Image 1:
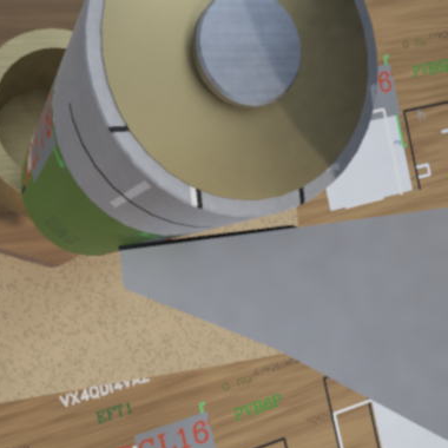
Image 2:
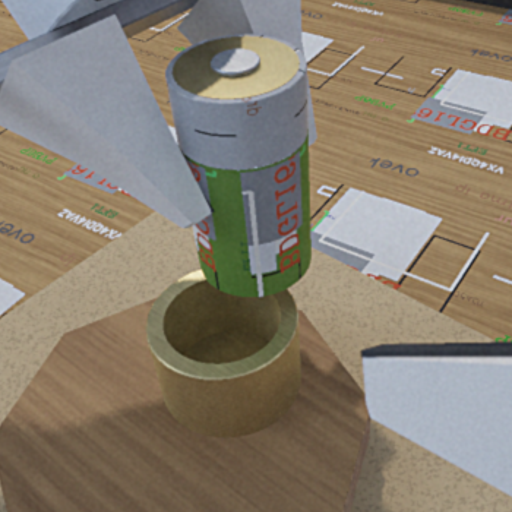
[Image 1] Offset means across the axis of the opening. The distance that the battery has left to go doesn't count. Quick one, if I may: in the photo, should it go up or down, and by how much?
Up, 18.5 mm
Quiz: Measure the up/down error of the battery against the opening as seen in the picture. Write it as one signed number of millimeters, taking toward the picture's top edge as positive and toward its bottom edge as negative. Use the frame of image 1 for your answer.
-18.5 mm
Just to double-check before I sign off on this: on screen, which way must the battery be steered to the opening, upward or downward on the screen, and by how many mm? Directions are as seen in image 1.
Upward, 18.5 mm
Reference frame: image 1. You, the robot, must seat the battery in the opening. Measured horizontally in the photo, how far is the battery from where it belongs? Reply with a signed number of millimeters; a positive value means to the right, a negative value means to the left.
+5.5 mm
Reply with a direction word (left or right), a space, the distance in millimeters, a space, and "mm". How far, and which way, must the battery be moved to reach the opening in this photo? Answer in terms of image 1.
left 5.5 mm
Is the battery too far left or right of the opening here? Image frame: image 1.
right
